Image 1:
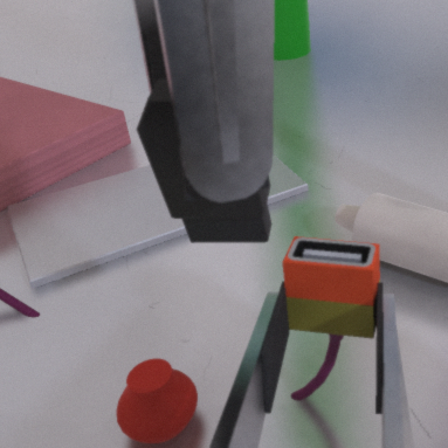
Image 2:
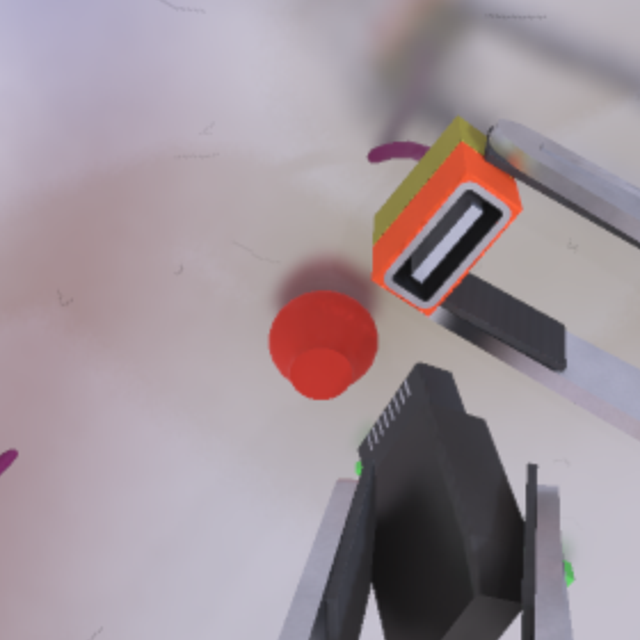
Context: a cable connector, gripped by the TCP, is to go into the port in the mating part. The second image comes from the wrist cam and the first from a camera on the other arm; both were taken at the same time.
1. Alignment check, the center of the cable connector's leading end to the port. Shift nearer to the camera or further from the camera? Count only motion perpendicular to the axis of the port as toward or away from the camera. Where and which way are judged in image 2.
Nearer

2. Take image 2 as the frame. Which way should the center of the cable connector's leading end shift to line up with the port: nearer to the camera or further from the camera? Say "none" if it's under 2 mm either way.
Nearer

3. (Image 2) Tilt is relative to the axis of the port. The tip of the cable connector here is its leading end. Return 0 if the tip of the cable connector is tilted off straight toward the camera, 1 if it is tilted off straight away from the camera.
0

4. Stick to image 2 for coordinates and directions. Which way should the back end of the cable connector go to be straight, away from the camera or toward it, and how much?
Toward the camera, 8 degrees.

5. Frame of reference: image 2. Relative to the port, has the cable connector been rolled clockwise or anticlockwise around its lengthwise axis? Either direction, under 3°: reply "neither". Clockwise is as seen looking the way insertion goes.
Anticlockwise

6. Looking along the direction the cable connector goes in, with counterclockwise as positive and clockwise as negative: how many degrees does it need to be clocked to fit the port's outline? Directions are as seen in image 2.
-8°

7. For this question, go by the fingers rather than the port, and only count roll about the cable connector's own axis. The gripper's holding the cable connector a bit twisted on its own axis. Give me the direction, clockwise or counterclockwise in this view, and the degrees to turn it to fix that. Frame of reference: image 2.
Counterclockwise, 33°

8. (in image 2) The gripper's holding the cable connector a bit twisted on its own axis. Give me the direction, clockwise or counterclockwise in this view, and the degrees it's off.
Clockwise, 33°

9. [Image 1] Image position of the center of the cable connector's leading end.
(231, 233)

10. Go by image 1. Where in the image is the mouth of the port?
(331, 251)

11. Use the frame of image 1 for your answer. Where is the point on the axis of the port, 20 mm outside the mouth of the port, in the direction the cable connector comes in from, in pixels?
(328, 185)

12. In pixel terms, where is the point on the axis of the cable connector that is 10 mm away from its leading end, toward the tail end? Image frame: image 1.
(223, 204)

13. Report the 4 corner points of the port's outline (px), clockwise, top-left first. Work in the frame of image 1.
(299, 240), (371, 246), (366, 264), (291, 257)

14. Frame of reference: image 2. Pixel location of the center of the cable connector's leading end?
(404, 411)

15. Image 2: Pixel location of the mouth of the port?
(447, 246)

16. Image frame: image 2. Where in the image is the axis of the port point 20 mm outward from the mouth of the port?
(453, 312)

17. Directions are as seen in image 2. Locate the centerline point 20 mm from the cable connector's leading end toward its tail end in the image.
(432, 506)

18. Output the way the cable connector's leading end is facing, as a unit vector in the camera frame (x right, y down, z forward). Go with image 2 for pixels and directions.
[-0.29, -0.54, 0.79]

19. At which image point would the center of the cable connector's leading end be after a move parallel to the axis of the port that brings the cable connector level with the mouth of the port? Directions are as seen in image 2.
(403, 375)

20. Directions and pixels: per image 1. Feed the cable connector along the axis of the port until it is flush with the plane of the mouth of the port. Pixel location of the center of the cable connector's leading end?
(236, 264)

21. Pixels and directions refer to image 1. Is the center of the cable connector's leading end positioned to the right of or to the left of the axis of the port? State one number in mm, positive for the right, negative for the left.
-24

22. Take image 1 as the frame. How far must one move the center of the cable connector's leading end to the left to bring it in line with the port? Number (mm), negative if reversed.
-24
